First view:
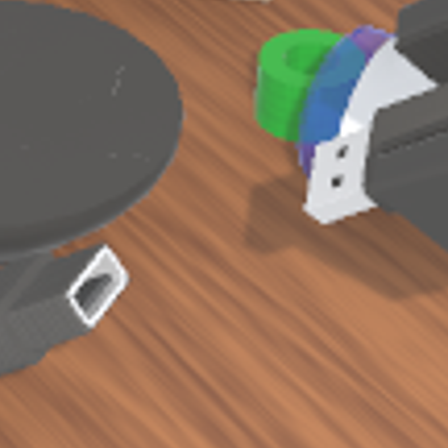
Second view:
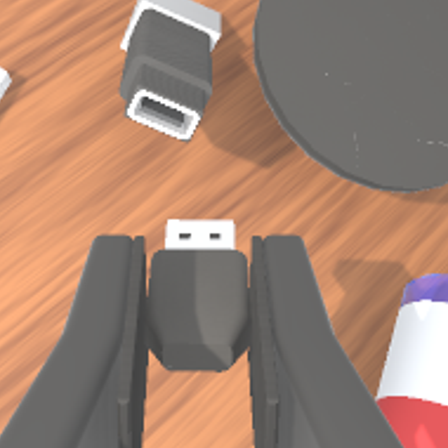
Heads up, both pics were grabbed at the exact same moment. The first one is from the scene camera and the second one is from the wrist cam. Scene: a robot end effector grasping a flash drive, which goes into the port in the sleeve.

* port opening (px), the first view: [98, 286]
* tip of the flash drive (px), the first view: [318, 185]
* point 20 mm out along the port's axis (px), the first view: [192, 253]
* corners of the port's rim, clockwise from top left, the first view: [106, 252], [123, 277], [89, 321], [71, 296]
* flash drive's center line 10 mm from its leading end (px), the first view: [372, 166]
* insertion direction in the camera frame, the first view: [-0.62, 0.19, 0.76]
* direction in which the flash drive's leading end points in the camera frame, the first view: [-0.61, 0.18, 0.77]
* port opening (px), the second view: [163, 115]
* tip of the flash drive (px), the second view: [200, 230]
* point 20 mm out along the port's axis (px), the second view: [159, 158]
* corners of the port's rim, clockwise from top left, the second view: [141, 94], [195, 116], [185, 136], [131, 113]
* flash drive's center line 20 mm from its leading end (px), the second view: [198, 295]
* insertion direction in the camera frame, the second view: [0.01, -0.42, 0.91]
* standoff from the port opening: 40.0 mm
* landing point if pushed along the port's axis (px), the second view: [201, 131]
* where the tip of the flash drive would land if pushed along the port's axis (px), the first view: [122, 256]
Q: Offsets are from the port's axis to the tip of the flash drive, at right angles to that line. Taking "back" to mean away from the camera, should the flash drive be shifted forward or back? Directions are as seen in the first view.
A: forward
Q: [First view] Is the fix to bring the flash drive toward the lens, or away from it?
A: Toward the lens, 8.4 mm.
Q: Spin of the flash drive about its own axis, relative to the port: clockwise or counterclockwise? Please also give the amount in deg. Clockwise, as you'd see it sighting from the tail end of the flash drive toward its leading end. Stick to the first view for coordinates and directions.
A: 25° counterclockwise
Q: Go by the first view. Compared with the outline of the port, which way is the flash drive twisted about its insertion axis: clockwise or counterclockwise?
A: It's twisted counterclockwise.
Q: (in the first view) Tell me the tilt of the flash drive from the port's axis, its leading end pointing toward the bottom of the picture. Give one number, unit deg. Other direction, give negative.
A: 0
